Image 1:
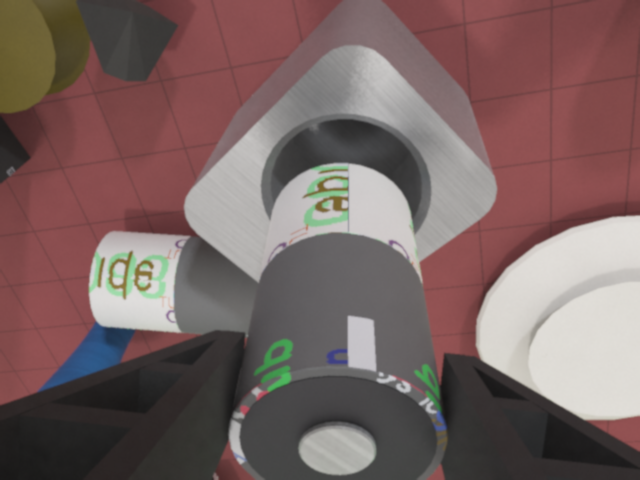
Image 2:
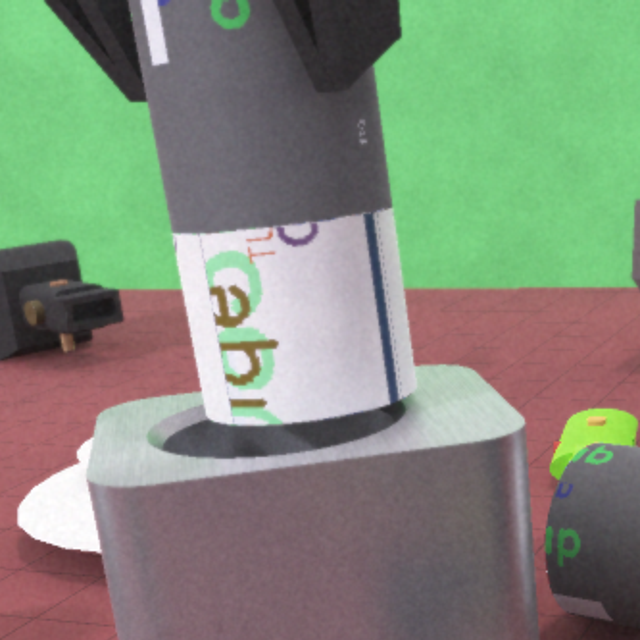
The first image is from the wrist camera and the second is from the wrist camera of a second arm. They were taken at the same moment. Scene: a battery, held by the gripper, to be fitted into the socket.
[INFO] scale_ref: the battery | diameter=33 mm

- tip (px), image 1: (340, 225)
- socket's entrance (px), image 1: (344, 194)
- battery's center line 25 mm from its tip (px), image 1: (339, 292)
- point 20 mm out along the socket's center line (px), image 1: (338, 242)
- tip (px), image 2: (312, 401)
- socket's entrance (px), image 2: (278, 420)
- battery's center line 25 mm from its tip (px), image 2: (286, 238)
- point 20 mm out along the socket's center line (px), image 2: (259, 288)
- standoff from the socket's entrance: 1 mm
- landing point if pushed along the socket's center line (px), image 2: (313, 407)
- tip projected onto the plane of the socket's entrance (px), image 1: (341, 222)
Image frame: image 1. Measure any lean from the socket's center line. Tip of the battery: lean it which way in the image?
Right
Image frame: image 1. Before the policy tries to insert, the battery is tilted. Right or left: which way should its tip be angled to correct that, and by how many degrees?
Right, 3 degrees
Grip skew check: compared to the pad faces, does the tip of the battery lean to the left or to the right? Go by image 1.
left
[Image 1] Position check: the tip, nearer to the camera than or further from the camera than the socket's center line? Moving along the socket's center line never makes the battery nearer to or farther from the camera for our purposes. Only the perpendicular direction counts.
further
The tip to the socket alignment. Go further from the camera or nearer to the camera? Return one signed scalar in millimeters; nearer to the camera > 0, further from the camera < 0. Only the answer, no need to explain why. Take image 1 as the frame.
+8
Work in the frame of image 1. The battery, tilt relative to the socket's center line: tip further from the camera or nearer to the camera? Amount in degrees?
1° nearer
